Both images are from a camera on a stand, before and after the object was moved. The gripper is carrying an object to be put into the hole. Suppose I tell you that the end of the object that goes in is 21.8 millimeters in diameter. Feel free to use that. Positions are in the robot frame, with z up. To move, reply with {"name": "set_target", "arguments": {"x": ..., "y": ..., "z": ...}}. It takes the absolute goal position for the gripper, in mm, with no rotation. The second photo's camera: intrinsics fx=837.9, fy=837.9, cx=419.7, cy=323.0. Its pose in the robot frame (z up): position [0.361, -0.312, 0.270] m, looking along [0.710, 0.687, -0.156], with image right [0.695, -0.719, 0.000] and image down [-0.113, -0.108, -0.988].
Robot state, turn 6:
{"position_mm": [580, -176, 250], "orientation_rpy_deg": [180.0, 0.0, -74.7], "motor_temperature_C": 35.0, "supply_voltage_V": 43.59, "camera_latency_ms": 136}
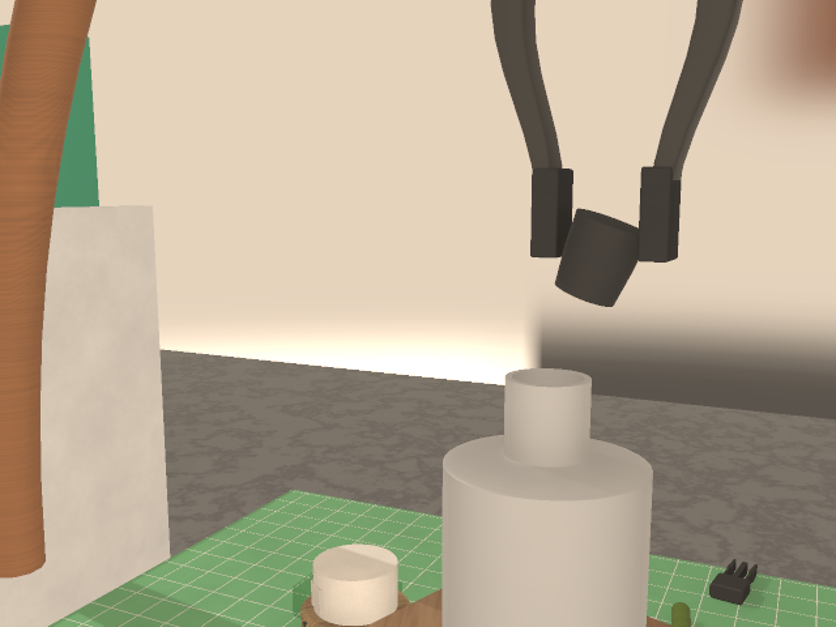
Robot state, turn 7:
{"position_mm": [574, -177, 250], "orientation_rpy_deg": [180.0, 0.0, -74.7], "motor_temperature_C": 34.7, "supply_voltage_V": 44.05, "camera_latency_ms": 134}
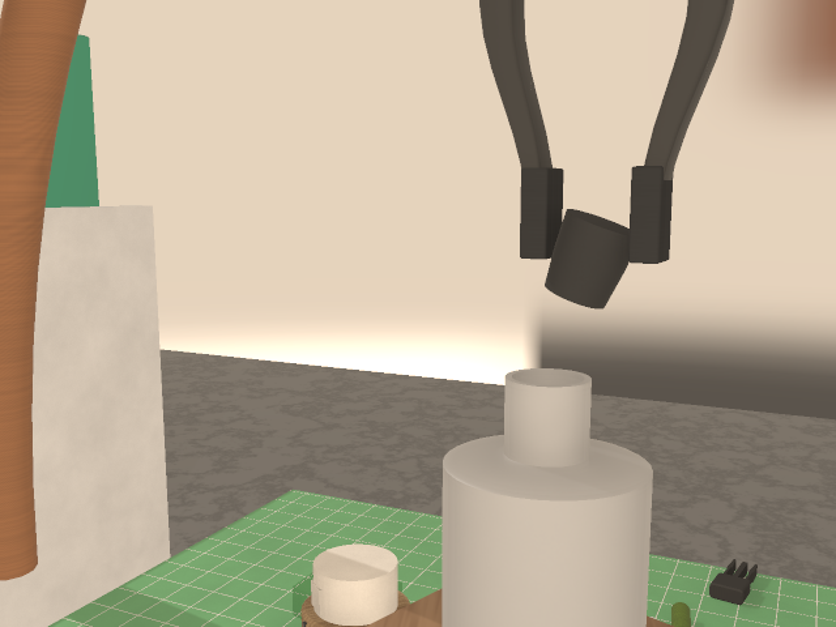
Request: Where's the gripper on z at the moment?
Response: 250
